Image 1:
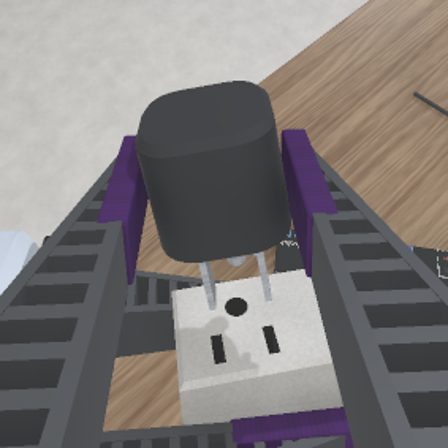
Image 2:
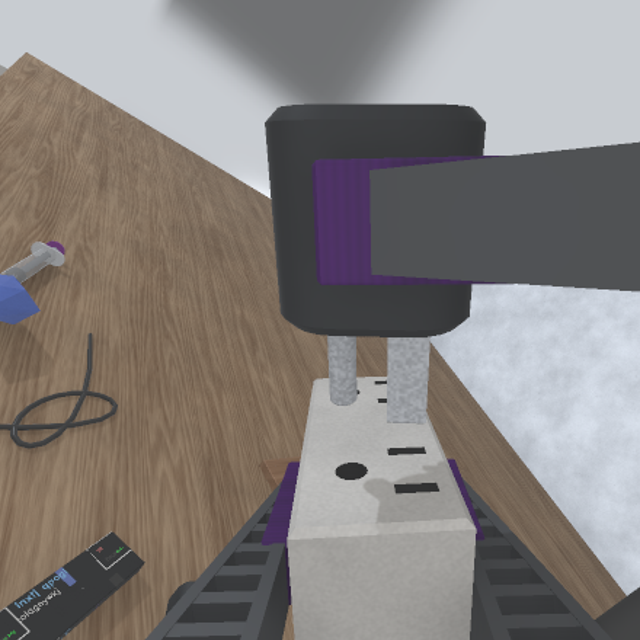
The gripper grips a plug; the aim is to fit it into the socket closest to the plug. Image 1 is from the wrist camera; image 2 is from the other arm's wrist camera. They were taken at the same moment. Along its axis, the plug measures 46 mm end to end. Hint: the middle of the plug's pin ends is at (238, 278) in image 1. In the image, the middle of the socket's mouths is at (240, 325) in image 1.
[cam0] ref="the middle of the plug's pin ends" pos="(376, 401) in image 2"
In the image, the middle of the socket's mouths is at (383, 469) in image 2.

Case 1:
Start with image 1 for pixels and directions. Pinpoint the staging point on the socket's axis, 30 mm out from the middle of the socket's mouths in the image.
(233, 222)

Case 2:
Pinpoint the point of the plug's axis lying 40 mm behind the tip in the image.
(207, 132)

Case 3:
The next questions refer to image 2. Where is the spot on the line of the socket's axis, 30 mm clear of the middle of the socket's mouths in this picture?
(382, 309)

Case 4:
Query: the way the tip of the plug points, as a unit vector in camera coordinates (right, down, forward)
[0.00, 0.92, 0.39]

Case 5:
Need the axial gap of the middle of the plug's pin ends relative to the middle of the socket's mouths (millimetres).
13.3 mm

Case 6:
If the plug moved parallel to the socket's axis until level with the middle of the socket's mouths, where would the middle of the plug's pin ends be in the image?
(377, 468)

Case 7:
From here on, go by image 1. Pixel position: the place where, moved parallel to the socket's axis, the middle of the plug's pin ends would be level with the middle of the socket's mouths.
(241, 321)

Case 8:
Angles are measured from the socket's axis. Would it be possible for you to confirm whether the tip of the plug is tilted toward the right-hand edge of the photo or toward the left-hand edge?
It is tilted toward the right-hand edge.

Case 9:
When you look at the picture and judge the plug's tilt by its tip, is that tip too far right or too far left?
The tip is too far right.

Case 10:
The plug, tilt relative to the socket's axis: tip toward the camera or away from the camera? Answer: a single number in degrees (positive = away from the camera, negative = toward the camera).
1

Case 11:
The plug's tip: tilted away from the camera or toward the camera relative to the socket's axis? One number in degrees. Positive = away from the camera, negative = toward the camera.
1

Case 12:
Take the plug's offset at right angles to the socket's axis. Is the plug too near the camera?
No

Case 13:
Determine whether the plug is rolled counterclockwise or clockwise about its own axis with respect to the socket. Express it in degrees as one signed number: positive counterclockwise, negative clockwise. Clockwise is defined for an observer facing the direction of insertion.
-7
